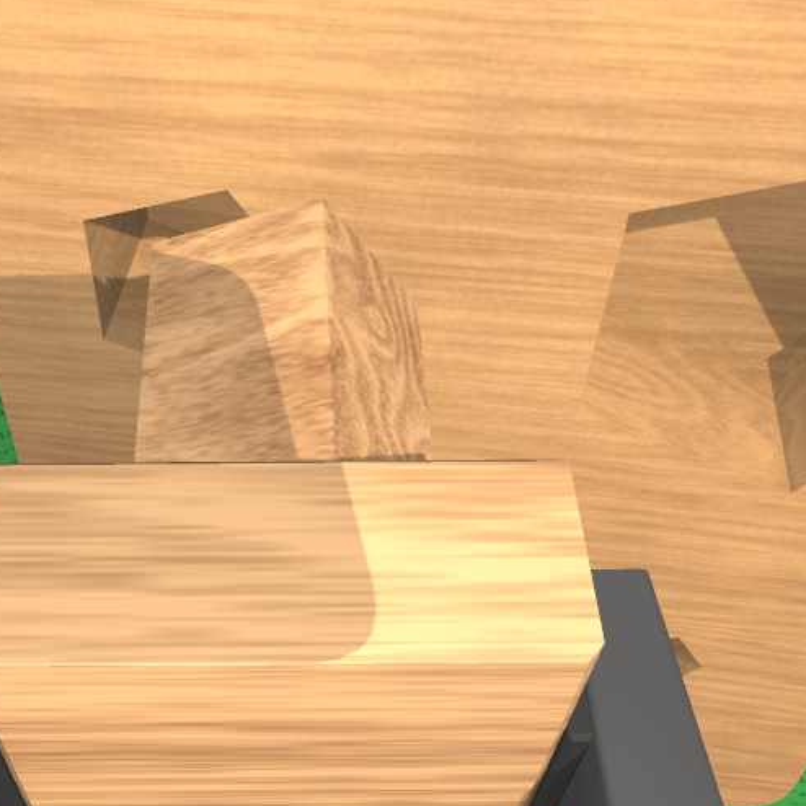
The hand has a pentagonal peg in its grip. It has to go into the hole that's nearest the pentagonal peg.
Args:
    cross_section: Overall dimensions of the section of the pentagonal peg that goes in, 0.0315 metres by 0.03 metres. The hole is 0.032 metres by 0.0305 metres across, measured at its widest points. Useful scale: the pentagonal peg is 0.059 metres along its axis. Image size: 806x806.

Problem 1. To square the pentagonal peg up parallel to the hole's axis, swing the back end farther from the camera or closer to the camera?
Closer

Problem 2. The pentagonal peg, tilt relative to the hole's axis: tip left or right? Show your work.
Tip at (275, 306)
50 mm back along its center line: (278, 692)
If it were straight, that would be at (191, 666)
The difference has a component of 92.4 px right
At about 11.02 px/mm, that's 92.4 / 11.02 = 8.4 mm
Its back end leans asin(8.4 / 50) = 10° that way, so its tip points left
So: Left

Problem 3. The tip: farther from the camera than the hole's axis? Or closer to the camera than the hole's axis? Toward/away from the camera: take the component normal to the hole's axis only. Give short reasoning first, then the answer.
Tip at (275, 306), hole at (194, 291)
Gap along the axis ≈ 13.4 mm
Pushed straight in, it lands at (291, 237)
Its miss has a component of 79.0 px closer to the camera
Scale that way ≈ 6.21 px/mm
Offset = 79.0 / 6.21 = 12.7 mm
So: Closer

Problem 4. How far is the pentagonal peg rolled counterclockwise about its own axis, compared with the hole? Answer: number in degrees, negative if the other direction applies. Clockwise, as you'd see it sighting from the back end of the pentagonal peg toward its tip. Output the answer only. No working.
-1

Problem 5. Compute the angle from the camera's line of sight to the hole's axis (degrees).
41

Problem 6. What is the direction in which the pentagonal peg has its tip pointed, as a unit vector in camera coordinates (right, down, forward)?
[-0.01, -0.82, 0.58]

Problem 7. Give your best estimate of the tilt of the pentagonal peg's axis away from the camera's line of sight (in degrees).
44

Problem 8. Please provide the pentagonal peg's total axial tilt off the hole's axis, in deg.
10
